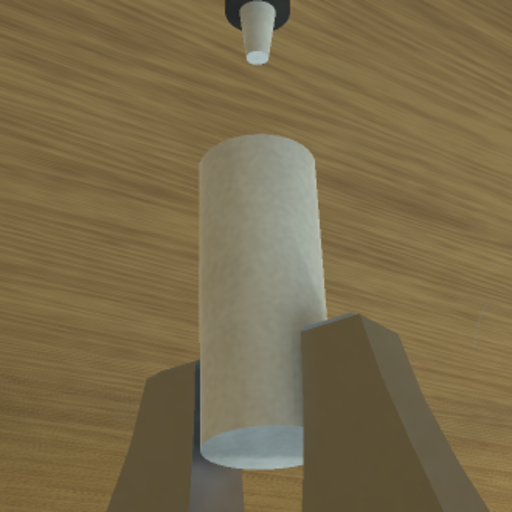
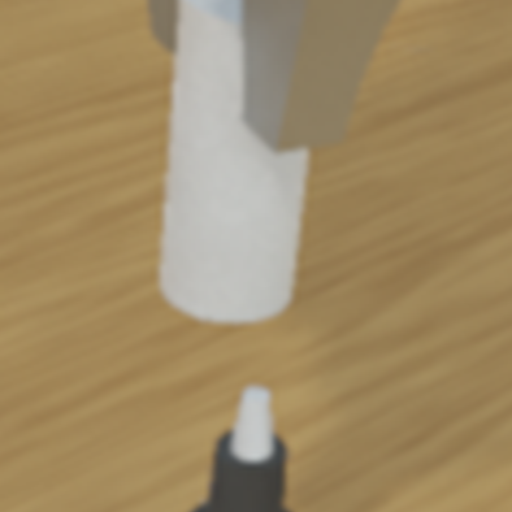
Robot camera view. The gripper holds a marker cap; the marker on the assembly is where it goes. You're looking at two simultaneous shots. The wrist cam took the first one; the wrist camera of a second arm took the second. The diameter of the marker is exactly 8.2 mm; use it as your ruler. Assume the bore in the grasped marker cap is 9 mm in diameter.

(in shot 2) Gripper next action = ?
Swing the marker cap's back end 2.2 deg to the far side, pivoting on its leading end. Move the marker cap 3.9 mm right and 0.6 mm to the near side. Then slide it straight on.
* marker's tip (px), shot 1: (257, 57)
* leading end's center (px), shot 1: (257, 165)
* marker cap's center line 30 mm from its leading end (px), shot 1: (268, 443)
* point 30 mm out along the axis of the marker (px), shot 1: (256, 310)
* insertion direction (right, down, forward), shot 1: [-0.01, -0.83, 0.56]
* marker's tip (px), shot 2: (256, 394)
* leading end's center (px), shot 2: (226, 289)
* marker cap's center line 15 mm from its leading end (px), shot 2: (239, 151)
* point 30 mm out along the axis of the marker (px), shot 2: (284, 121)
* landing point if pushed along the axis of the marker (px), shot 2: (217, 387)
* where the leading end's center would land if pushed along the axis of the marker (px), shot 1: (257, 79)
